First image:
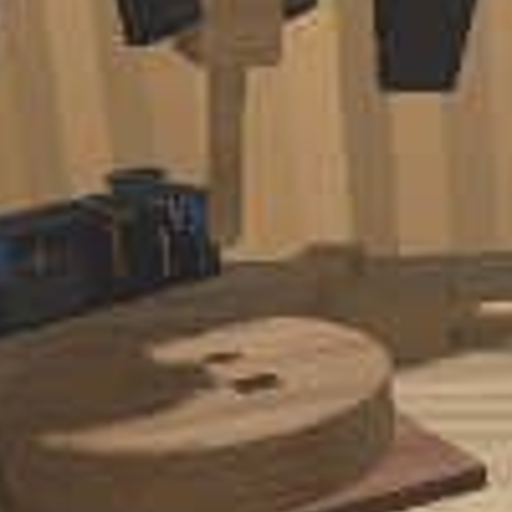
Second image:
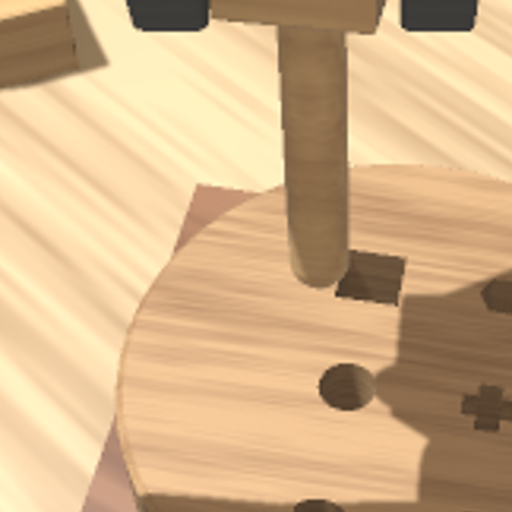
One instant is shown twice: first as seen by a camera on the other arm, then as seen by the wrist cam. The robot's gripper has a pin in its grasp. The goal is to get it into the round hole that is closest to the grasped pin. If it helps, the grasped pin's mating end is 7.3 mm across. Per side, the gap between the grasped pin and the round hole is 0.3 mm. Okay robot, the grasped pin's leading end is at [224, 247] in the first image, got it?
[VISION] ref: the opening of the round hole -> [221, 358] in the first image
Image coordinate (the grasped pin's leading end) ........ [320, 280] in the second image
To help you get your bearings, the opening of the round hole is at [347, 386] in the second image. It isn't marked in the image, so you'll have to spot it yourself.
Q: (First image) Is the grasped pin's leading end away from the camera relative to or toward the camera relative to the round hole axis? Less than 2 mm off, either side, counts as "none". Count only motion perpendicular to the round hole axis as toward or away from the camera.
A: none
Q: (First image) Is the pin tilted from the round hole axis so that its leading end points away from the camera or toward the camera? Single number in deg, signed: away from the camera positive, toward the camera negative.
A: +9
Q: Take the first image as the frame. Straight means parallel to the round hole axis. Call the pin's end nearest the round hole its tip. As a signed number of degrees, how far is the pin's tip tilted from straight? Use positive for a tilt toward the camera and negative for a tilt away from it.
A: -9°
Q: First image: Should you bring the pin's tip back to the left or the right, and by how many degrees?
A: The right, 6°
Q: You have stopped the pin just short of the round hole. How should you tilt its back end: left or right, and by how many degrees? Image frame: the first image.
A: Left, 6°
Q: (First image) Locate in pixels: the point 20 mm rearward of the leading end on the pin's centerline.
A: [225, 153]
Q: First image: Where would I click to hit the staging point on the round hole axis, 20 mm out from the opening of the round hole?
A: [211, 265]
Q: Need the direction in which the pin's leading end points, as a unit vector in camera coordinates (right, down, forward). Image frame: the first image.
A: [-0.04, 0.89, 0.45]
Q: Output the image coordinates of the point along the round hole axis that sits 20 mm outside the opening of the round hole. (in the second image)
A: [348, 297]
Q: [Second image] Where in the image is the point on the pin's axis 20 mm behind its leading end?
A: [315, 145]
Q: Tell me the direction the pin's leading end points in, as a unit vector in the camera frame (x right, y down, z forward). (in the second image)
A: [-0.04, 0.76, 0.65]
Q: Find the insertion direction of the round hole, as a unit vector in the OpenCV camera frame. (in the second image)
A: [-0.06, 0.62, 0.78]
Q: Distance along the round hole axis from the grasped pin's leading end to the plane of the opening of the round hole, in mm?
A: 23 mm
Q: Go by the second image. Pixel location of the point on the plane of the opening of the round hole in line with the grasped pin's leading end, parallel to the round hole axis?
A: [322, 386]
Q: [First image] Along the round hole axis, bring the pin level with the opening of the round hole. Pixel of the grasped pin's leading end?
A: [235, 354]
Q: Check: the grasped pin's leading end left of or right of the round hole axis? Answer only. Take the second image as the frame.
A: Left
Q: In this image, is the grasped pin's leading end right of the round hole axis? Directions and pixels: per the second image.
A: No
